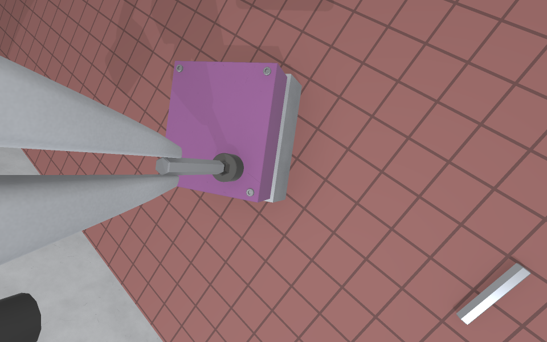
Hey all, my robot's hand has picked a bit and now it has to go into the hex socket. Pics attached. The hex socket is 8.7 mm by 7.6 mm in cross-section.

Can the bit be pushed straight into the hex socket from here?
Yes. It's lined up and straight, so guide it straight in.
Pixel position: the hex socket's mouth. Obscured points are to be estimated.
[223, 167]
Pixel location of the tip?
[219, 167]
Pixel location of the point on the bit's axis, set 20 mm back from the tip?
[198, 166]
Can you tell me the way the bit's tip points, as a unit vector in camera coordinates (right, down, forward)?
[0.31, 0.00, 0.95]
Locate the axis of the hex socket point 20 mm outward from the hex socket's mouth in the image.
[204, 166]
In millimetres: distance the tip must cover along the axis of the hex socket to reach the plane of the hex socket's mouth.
5 mm
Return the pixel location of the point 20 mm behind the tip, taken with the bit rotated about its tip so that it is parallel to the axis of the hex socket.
[198, 166]
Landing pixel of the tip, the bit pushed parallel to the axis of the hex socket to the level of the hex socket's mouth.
[223, 167]
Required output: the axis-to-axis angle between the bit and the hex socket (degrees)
1°
